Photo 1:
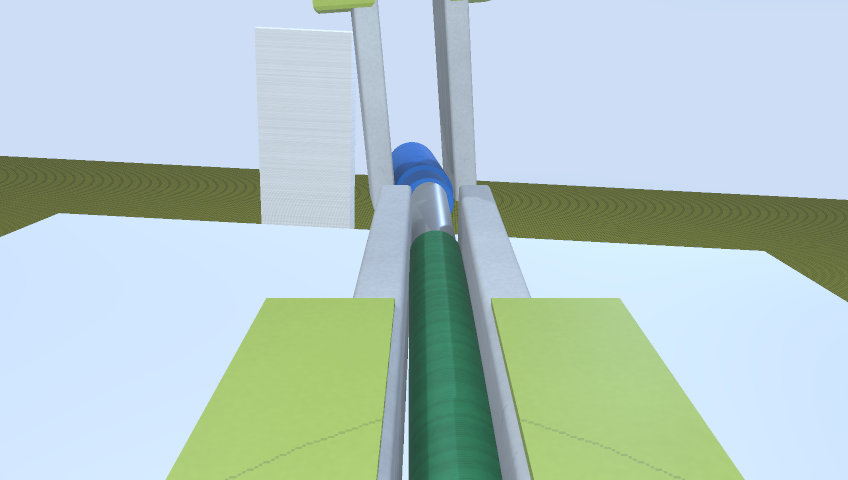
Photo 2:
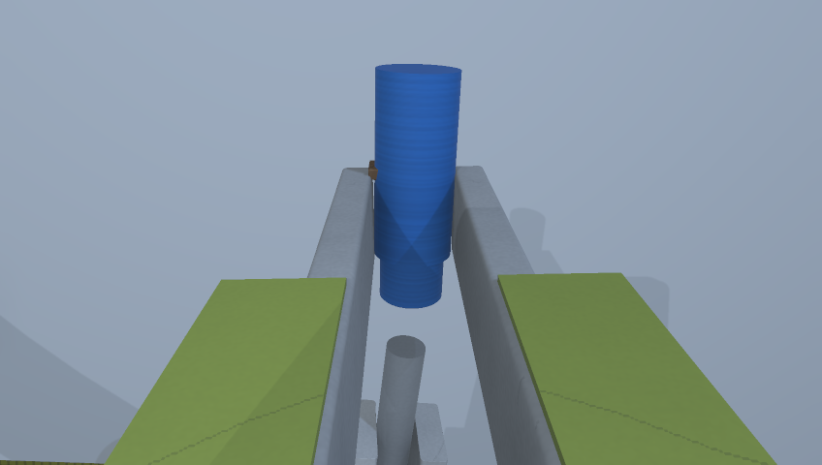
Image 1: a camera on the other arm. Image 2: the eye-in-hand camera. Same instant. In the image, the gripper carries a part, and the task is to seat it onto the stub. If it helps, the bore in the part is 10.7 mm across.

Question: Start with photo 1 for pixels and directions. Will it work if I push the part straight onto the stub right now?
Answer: No. Swing the part's back end 5° right, pivoting on its leading end. Shift the part 5 mm closer to the camera. Then push it straight on.
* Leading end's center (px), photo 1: (428, 203)
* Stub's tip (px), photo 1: (429, 199)
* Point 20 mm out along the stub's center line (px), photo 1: (427, 180)
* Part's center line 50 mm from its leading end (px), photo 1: (412, 168)
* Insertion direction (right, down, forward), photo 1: [0.02, 0.35, -0.94]
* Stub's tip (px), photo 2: (406, 346)
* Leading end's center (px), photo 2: (410, 293)
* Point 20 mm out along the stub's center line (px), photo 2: (416, 276)
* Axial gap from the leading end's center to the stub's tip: 12 mm
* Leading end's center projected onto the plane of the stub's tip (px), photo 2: (404, 335)
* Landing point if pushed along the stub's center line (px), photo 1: (429, 216)
